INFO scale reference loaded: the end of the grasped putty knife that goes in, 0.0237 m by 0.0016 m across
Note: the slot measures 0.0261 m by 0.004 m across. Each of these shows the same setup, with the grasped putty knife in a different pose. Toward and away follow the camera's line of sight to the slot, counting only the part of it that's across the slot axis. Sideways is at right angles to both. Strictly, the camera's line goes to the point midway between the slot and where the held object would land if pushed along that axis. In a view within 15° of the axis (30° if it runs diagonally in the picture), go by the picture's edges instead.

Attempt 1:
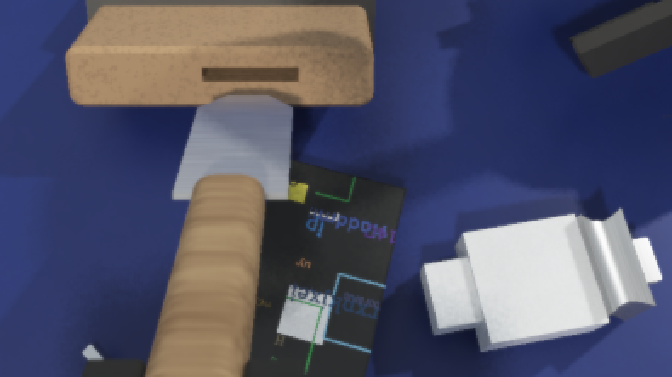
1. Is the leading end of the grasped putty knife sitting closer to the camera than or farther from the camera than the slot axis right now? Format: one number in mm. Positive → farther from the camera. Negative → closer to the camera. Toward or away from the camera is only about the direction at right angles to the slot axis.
0.4
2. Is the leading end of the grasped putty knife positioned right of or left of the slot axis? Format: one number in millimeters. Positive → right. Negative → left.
0.4
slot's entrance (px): (250, 75)
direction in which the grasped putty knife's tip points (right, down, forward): [0.00, -0.36, 0.93]

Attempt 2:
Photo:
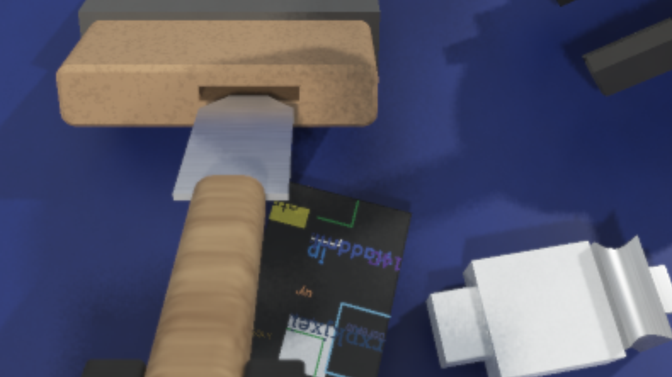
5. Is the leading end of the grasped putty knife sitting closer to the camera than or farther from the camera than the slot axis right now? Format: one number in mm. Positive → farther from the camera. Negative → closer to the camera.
0.0
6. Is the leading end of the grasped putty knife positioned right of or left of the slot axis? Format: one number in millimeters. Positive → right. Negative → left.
0.0
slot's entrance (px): (249, 94)
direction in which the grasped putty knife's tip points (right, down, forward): [0.00, -0.36, 0.93]

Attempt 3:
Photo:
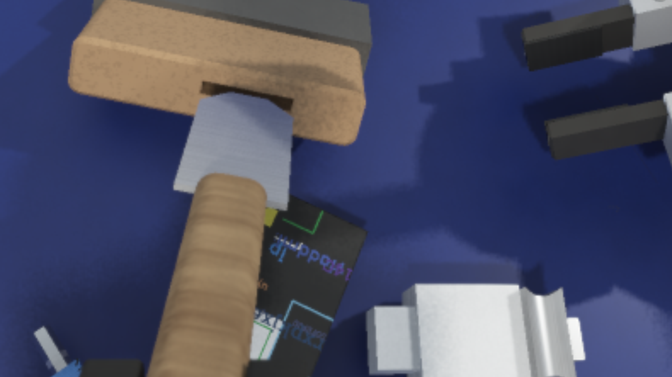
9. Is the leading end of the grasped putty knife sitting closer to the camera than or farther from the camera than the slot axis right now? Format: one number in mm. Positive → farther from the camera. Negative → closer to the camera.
-9.0
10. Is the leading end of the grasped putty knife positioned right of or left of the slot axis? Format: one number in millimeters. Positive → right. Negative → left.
0.5
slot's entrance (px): (246, 97)
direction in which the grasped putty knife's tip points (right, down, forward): [0.00, -0.36, 0.93]

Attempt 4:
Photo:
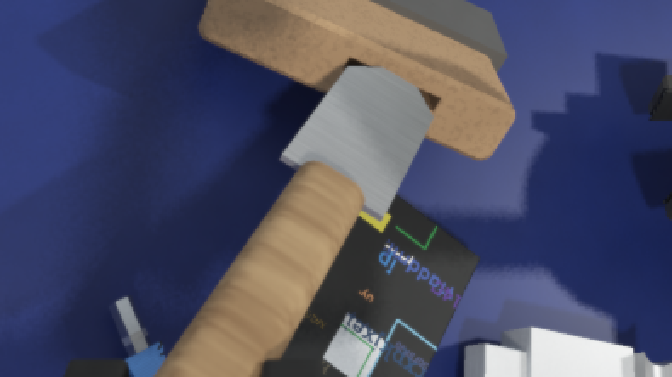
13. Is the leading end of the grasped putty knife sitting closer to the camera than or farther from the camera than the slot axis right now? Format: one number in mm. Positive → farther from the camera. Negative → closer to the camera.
-3.4
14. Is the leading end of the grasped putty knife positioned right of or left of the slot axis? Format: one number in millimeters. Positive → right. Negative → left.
2.1
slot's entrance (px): (392, 85)
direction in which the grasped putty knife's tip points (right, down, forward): [0.38, -0.42, 0.83]

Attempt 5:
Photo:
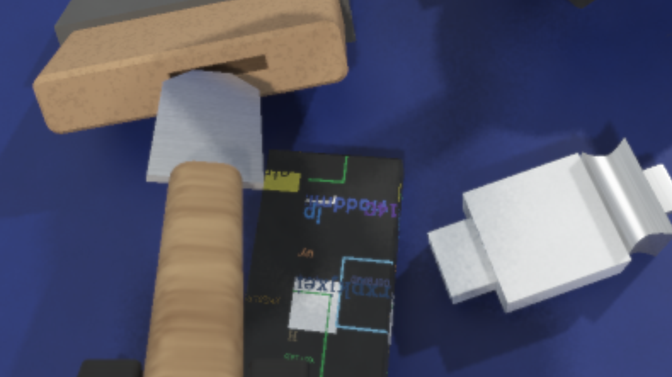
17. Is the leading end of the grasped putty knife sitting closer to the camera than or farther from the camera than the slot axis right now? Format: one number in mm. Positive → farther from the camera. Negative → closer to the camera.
-2.5
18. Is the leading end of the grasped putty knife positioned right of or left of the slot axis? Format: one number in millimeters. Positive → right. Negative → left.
-1.4
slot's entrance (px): (218, 71)
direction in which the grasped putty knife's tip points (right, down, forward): [-0.09, -0.43, 0.90]

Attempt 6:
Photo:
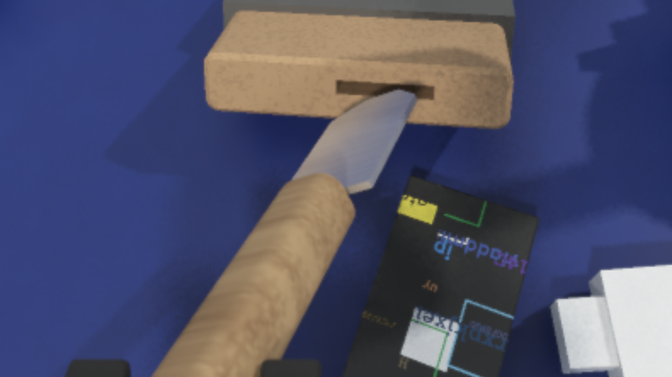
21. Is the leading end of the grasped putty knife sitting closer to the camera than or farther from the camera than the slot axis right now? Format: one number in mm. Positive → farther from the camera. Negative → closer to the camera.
-5.2
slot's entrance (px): (384, 91)
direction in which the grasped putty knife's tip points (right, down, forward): [0.34, -0.37, 0.87]

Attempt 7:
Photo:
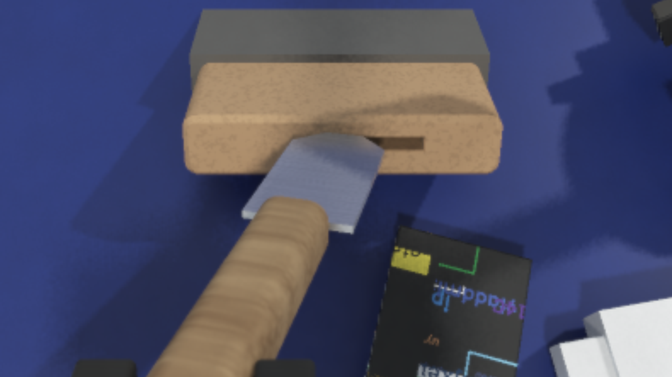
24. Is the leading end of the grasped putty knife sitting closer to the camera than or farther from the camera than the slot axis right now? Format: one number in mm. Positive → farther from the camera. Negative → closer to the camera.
-4.2
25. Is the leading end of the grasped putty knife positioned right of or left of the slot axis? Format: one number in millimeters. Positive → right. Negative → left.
-7.5
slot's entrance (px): (374, 144)
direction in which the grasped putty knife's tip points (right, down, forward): [0.24, -0.26, 0.94]

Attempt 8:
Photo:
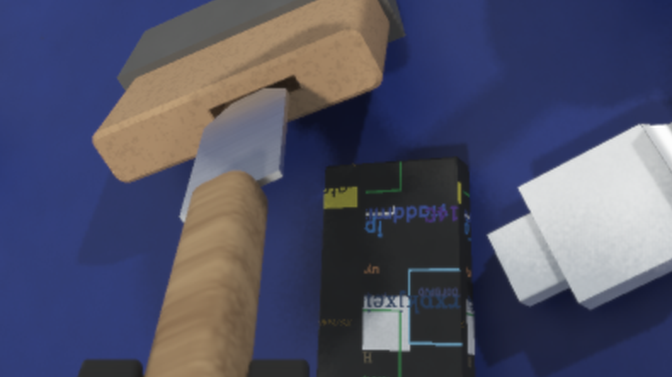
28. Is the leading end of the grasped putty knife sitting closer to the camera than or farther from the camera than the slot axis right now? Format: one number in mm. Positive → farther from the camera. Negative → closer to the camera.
-1.3
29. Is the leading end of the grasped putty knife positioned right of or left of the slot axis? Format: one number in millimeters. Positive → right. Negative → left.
-1.6
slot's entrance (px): (254, 99)
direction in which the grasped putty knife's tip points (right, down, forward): [0.00, -0.36, 0.93]
